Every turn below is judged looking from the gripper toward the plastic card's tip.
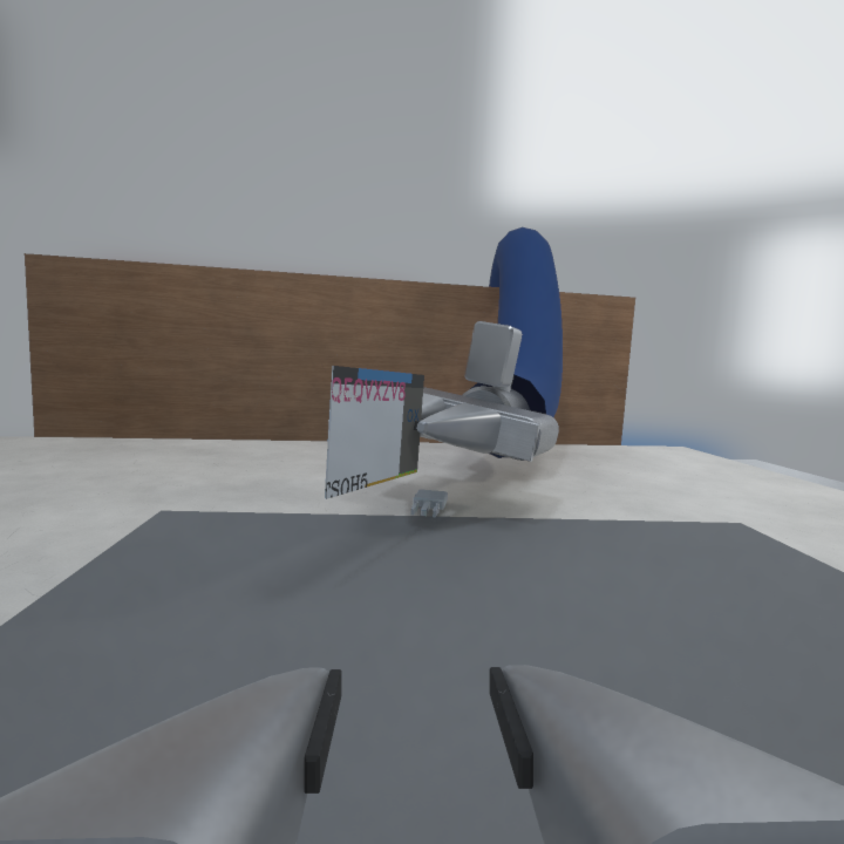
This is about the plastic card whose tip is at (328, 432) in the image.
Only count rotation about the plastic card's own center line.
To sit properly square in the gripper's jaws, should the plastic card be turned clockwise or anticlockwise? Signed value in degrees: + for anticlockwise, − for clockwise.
+8
